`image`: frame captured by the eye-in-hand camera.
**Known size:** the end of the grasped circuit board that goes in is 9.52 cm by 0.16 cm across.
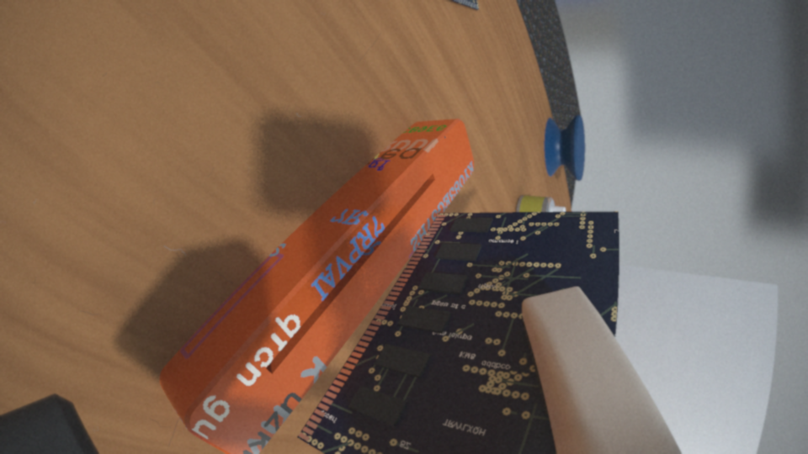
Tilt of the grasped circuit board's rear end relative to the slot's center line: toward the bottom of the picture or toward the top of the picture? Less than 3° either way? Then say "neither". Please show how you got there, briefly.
Leading end at [381, 307]
50 mm back along its center line: [543, 330]
If it were straight, that would be at [538, 350]
The difference has a component of 21.2 px toward the top of the picture
At about 4.01 px/mm, that's 21.2 / 4.01 = 5.3 mm
Its rear end leans asin(5.3 / 50) = 6° that way, so its leading end points toward the bottom of the picture
So: Up

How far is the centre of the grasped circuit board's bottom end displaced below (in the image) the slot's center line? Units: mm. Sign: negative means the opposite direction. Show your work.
Leading end at [381, 307], slot at [366, 255]
Gap along the axis ≈ 9.9 mm
Pushed straight in, it lands at [359, 299]
Its miss has a component of 44.6 px toward the bottom of the picture
Scale that way ≈ 3.01 px/mm
Offset = 44.6 / 3.01 = 14.8 mm
So: 14.8

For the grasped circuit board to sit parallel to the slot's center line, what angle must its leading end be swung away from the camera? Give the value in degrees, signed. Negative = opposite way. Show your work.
If it were straight, the grasped circuit board would be seen about 53° from end-on
It's seen about 53° from end-on
Its rear end leans 53 - 53 = 0°
So: 0
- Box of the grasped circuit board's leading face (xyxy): [301, 216, 437, 432]
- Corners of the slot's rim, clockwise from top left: [431, 174], [433, 180], [274, 371], [267, 365]
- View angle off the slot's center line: 48°
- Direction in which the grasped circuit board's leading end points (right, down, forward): [-0.83, 0.00, 0.55]
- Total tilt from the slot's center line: 6°
